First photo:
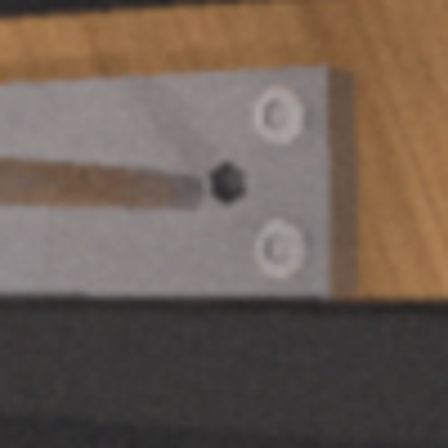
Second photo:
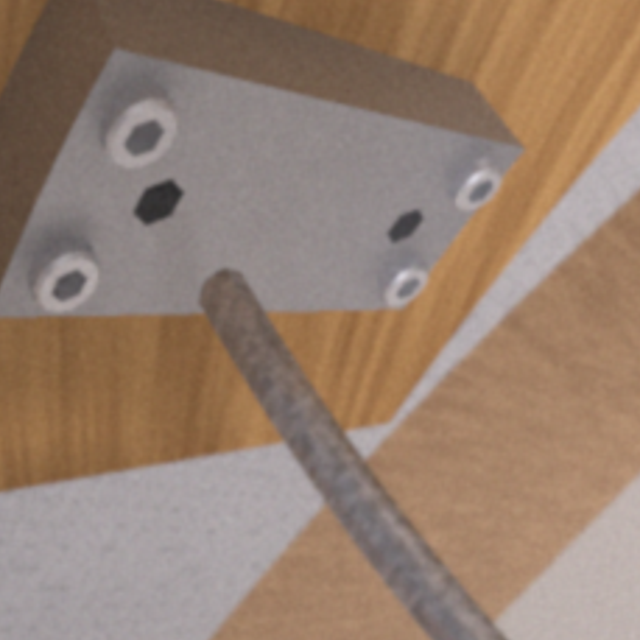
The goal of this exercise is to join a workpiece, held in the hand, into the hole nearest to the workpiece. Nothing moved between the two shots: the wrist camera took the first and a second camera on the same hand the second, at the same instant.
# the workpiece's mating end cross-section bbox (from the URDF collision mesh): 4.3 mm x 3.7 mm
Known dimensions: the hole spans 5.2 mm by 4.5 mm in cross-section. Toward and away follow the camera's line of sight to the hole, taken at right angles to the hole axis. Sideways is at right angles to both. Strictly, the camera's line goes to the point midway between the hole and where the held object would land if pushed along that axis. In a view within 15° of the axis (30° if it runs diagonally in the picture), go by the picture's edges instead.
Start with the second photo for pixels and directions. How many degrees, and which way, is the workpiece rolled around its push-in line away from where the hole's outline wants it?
19.5° counterclockwise.

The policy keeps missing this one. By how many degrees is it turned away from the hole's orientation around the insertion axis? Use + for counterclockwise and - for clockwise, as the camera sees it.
19.5°

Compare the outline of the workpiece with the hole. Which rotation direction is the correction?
Clockwise

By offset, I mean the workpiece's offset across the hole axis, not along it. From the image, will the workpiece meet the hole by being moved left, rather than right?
Yes

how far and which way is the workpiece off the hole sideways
1 mm right

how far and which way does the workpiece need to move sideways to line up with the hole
1 mm left
